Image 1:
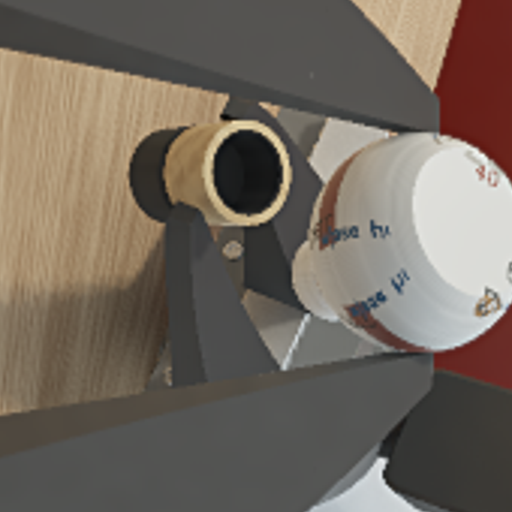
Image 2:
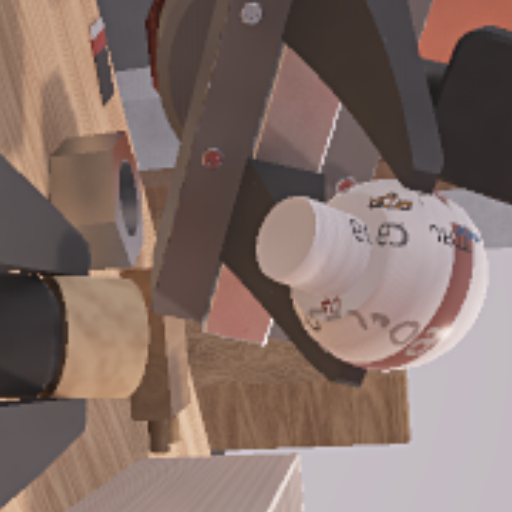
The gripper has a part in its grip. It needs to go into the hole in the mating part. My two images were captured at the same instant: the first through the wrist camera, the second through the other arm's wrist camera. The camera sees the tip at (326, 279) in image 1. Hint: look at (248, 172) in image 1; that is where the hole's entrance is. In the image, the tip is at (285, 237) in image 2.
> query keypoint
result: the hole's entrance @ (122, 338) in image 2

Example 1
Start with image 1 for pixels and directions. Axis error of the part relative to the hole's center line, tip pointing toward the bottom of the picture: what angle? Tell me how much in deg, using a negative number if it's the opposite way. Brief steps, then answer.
Tip at (326, 279)
30 mm back along its center line: (471, 222)
If it were straight, that would be at (484, 289)
The difference has a component of 66.9 px toward the top of the picture
At about 8.41 px/mm, that's 66.9 / 8.41 = 8.0 mm
Its back end leans asin(8.0 / 30) = 15° that way, so its tip points toward the bottom of the picture
Answer: 15
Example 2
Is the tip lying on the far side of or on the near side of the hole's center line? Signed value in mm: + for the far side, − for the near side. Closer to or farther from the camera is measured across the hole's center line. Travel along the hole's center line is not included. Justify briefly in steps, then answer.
Image 1: tip at (326, 279), hole at (248, 172)
Image 2: tip at (285, 237), hole at (122, 338)
Let g be the gap along the axis, d the offset away from image 1's camera, and s the offset downward in image 1
s ≈ 15.4 mm
In image 1 it looks 9.7 mm out along the axis: 0.58 g + 0.82 d - 0.06 s = 9.7
In image 2 it looks 21.6 mm out along the axis: 0.91 g + 0.36 d + 0.21 s = 21.6
Solving: g = 20.9 mm, d = -1.8 mm
Answer: -1.8
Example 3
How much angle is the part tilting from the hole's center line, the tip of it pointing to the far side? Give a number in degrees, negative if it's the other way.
2
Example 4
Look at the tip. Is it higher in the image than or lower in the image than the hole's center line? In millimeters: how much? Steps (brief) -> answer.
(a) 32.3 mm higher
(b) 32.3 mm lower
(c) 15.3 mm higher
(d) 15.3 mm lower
Tip at (326, 279), hole at (248, 172)
Gap along the axis ≈ 20.9 mm
Pushed straight in, it lands at (239, 273)
Its miss has a component of 101.0 px toward the bottom of the picture
Scale that way ≈ 6.58 px/mm
Offset = 101.0 / 6.58 = 15.3 mm
Answer: d
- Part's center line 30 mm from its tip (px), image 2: (431, 292)
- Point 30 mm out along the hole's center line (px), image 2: (313, 342)
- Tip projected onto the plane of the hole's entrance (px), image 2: (145, 227)
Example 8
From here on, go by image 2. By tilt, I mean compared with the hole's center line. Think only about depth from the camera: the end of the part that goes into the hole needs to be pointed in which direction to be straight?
Away from the camera
